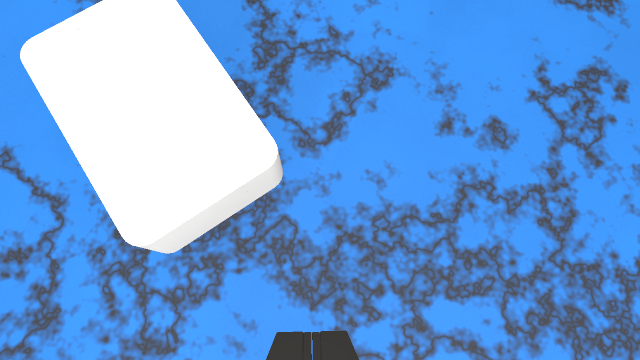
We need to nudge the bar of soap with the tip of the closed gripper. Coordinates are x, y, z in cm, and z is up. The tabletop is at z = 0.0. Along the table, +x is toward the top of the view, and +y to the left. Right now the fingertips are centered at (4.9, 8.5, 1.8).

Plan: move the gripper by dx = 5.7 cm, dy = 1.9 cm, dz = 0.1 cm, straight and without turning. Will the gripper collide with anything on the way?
Yes.

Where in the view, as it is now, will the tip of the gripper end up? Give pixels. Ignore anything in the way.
(254, 173)
